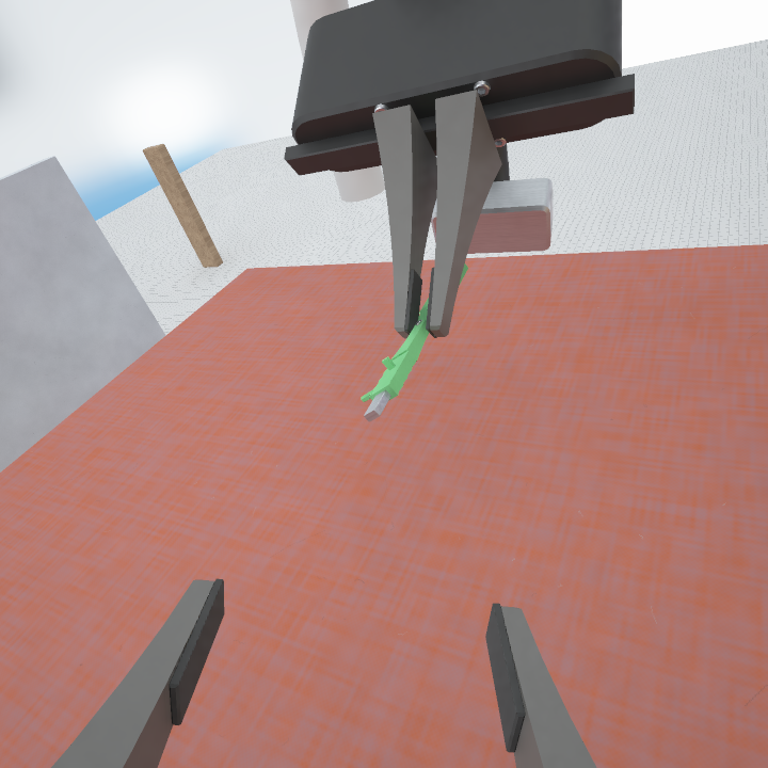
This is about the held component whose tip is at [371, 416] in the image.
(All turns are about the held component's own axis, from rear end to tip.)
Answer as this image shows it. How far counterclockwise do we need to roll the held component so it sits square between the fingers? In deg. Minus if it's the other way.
-29
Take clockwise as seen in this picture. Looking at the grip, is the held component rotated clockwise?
No
